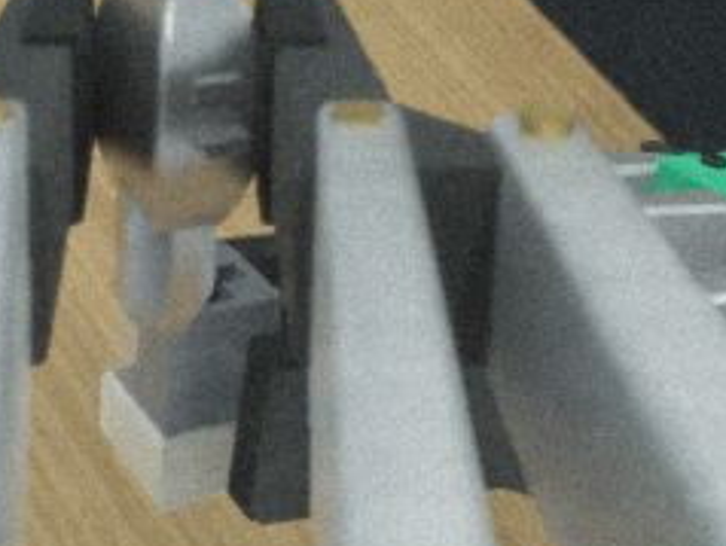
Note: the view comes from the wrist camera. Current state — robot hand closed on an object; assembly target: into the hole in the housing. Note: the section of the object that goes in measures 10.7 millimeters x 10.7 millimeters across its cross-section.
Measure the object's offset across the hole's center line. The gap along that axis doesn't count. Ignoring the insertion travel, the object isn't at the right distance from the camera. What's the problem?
It's too close to the camera.
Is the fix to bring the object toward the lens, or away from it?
Away from the lens, 12.6 mm.
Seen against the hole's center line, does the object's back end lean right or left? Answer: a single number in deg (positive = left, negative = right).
-2
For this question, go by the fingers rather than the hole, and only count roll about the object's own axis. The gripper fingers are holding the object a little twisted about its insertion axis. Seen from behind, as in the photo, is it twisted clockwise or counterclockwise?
Counterclockwise
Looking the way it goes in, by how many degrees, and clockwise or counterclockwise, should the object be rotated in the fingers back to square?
It should be rotated 24° clockwise back to square.
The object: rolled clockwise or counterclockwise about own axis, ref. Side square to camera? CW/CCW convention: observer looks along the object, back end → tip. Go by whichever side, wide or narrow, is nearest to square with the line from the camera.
counterclockwise
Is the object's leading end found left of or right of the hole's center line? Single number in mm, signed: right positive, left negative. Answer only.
-4.1
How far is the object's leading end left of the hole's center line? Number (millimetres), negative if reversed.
4.1
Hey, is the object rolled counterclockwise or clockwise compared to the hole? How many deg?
2° clockwise
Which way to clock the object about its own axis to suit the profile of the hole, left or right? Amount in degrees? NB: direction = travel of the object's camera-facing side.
2° right
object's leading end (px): (162, 316)
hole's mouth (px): (198, 279)
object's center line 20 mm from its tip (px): (170, 147)
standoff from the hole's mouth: 2.4 mm
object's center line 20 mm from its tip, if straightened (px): (163, 148)
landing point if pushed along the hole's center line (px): (162, 335)
